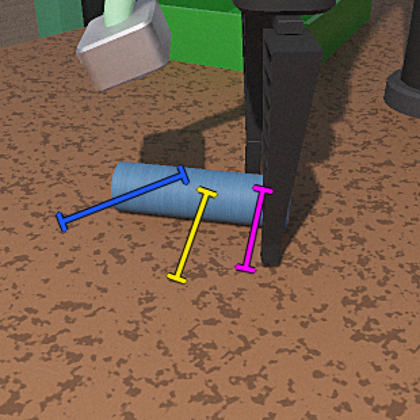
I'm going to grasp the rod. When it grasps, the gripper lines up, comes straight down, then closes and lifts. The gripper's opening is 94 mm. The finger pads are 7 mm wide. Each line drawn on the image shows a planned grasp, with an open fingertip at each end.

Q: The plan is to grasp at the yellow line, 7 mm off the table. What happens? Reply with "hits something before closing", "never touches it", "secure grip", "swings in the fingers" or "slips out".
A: secure grip
